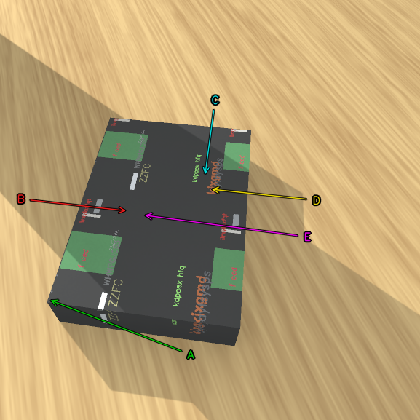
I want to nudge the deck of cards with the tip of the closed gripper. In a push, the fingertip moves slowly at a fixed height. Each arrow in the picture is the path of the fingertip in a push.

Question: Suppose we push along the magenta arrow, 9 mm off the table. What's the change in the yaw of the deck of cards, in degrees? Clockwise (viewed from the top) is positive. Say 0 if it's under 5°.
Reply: 0
